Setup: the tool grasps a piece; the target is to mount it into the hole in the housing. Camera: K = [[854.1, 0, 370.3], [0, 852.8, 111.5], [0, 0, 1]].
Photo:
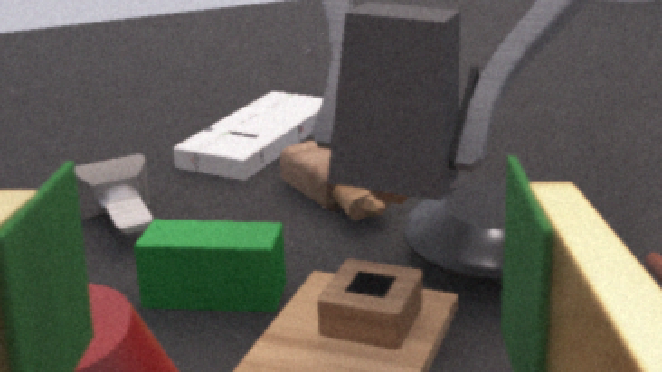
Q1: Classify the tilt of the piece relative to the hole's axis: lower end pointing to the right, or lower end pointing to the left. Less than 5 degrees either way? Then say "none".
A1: none
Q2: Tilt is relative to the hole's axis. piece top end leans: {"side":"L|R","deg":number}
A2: {"side":"R","deg":4}
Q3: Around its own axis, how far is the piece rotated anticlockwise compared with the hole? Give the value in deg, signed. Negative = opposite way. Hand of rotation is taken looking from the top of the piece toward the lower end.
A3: 2
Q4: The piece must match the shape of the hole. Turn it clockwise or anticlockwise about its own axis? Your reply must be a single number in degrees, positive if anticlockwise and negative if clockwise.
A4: -2
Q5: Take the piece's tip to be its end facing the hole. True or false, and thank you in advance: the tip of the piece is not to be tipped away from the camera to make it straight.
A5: False
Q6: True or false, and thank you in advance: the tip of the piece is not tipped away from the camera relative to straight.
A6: True
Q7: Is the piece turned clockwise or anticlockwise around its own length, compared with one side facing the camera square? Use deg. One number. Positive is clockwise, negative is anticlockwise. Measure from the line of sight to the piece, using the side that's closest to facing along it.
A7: 15
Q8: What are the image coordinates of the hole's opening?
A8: [371, 284]
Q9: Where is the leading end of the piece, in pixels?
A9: [393, 198]
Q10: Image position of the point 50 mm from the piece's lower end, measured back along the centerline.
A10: [403, 14]
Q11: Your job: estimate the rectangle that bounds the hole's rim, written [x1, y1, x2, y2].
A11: [343, 270, 397, 298]
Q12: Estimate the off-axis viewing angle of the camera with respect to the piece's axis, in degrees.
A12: 68 degrees
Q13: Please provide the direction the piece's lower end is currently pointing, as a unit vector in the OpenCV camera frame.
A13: [-0.04, 0.96, 0.29]
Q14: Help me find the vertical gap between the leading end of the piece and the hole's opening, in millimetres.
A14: 26.5 mm
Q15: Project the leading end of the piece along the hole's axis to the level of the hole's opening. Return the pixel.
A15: [395, 284]
